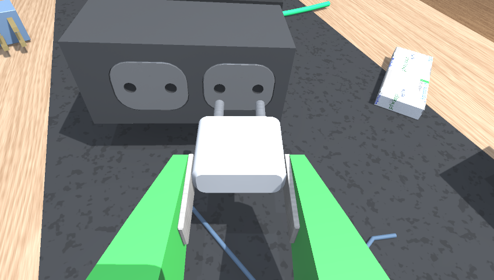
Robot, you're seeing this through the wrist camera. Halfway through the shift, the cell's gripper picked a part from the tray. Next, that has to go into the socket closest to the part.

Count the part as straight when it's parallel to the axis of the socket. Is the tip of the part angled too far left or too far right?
Too far right
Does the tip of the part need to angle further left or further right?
Further left
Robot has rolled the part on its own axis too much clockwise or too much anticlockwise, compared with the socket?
anticlockwise
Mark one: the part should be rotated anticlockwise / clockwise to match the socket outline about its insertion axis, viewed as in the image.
clockwise
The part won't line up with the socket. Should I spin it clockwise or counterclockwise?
Spin it 3° clockwise.
